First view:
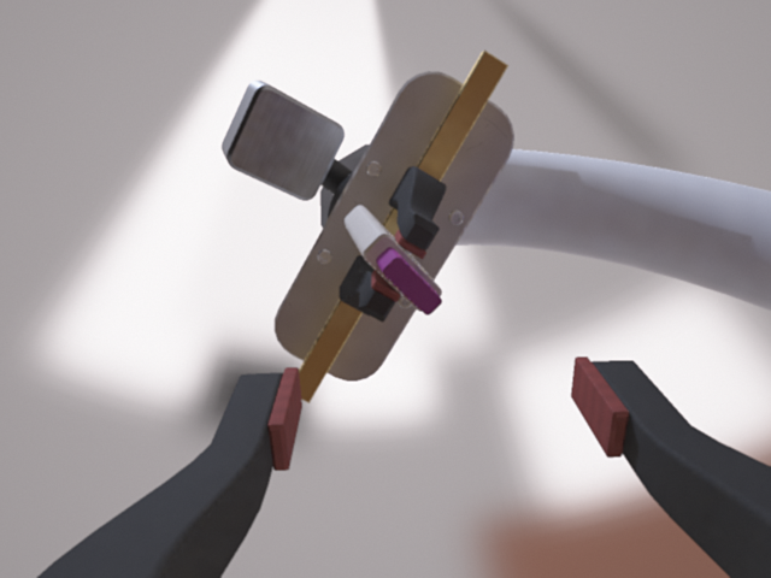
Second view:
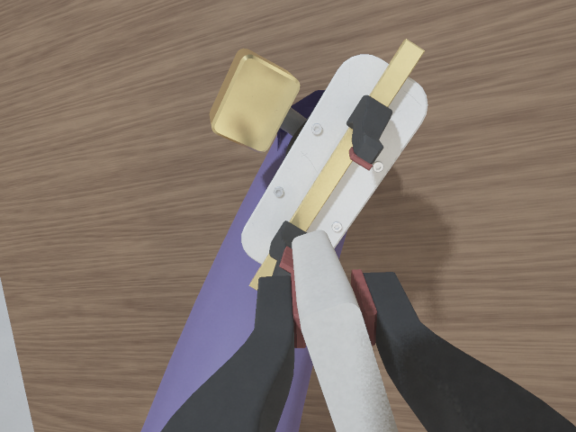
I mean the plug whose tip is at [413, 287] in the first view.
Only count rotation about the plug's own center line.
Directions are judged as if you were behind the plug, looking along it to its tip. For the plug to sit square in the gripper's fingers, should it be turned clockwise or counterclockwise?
Clockwise
